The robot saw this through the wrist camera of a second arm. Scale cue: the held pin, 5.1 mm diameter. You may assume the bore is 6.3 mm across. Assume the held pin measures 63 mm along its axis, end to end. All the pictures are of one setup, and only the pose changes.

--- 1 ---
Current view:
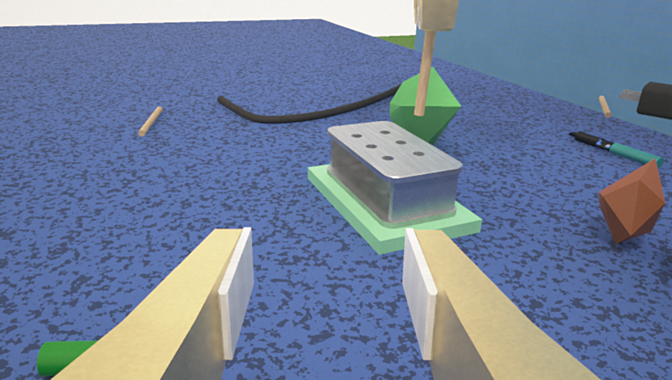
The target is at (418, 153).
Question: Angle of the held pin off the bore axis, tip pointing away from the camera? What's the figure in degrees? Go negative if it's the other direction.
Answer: -1
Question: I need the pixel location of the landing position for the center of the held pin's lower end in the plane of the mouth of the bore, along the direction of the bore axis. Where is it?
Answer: (415, 148)
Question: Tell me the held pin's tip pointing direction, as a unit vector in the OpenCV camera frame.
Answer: [-0.07, 0.90, 0.42]

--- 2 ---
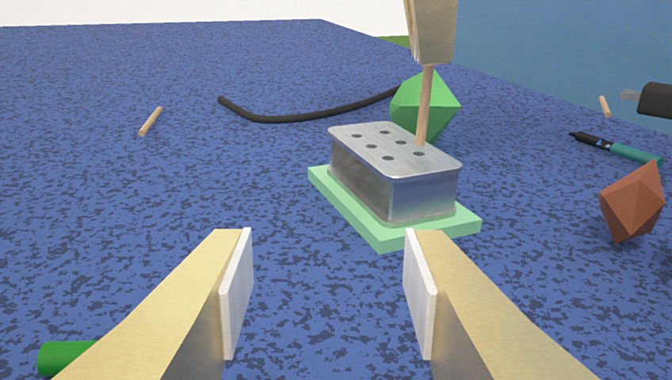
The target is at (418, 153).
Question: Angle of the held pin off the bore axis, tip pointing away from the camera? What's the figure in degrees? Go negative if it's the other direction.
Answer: +3
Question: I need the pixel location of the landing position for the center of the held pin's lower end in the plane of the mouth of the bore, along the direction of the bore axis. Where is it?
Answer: (418, 153)
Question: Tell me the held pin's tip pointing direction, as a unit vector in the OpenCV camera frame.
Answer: [-0.03, 0.88, 0.47]

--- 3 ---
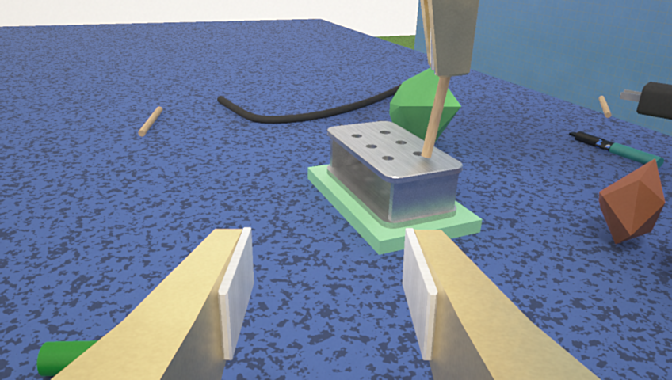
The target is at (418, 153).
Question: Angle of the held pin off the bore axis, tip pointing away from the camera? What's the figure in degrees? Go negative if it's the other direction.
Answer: -4
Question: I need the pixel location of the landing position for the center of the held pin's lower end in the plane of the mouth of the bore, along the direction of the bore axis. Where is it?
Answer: (425, 159)
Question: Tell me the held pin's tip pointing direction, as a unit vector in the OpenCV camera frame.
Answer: [-0.16, 0.91, 0.37]

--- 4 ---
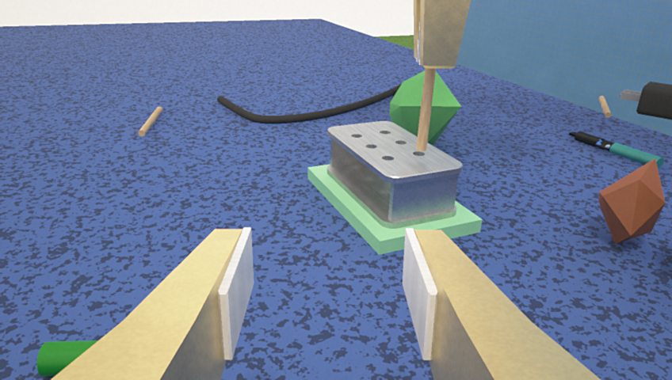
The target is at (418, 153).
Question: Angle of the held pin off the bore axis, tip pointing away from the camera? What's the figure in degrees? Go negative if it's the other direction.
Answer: +4
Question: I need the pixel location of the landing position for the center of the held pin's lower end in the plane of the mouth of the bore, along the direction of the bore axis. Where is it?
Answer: (420, 159)
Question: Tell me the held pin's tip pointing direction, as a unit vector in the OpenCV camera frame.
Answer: [-0.02, 0.87, 0.49]

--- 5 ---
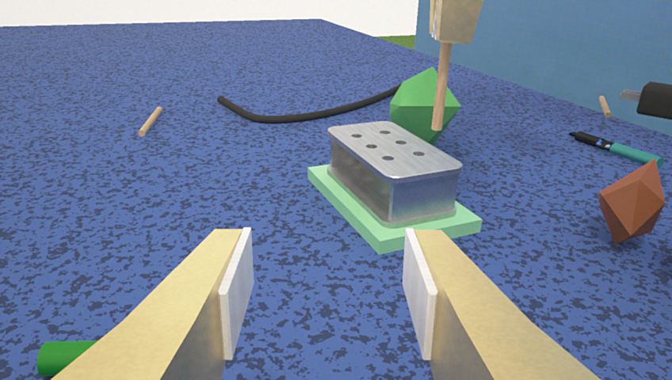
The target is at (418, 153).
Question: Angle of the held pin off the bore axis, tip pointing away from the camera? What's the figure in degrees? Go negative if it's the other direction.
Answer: +1
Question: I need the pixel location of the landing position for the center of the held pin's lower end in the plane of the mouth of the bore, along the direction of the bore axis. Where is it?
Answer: (433, 158)
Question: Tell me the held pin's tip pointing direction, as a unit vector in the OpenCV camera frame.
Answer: [-0.02, 0.90, 0.44]

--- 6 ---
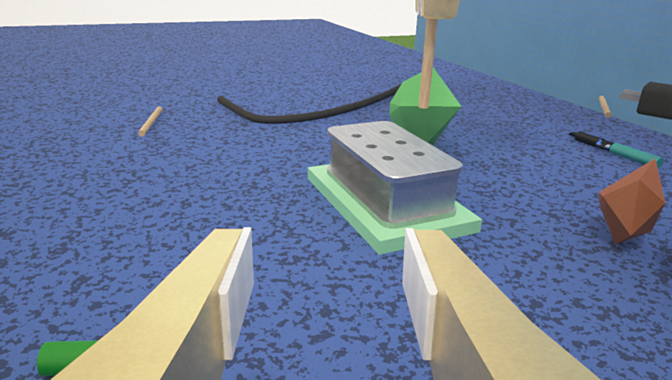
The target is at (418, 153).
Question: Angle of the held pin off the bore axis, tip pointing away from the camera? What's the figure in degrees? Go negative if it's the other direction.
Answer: 0
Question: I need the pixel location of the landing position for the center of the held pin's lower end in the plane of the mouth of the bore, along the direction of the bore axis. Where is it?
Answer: (418, 153)
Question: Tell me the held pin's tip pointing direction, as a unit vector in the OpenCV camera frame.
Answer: [-0.02, 0.90, 0.43]

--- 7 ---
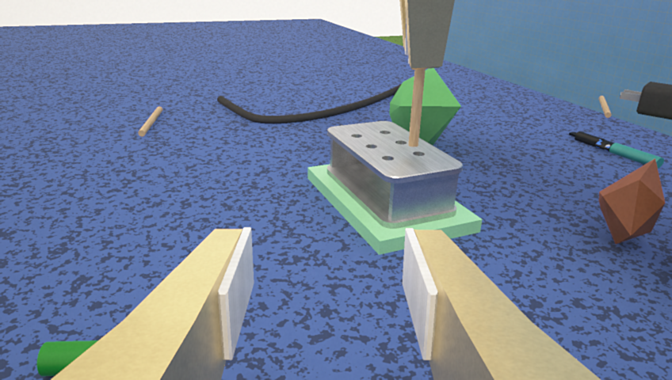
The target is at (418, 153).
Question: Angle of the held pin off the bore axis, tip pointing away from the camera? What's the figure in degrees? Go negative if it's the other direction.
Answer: -1
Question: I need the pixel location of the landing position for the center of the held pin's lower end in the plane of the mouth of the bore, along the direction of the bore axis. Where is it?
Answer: (412, 153)
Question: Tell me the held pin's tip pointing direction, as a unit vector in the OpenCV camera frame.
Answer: [-0.02, 0.92, 0.40]

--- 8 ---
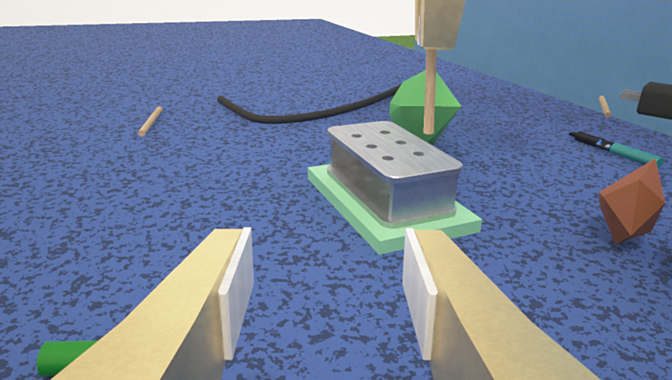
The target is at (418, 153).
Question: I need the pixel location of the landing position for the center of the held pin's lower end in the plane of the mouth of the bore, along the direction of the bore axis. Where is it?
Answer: (426, 153)
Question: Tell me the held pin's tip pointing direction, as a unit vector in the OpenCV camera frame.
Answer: [0.04, 0.91, 0.42]
